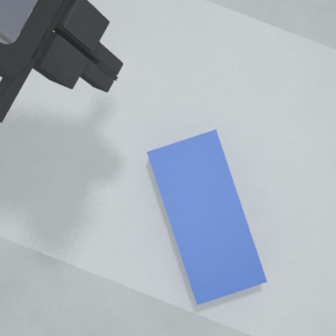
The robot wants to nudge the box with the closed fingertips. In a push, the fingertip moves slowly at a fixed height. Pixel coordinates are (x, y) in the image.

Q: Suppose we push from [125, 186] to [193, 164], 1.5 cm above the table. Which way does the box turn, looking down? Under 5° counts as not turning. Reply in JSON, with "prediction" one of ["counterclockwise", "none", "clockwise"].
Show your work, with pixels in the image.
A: In the image, it goes mostly right.
The center of mass is at [205, 216].
The push's line passes above the center of mass.
Pushing right, above the center of mass, turns it clockwise.
Answer: {"prediction": "clockwise"}
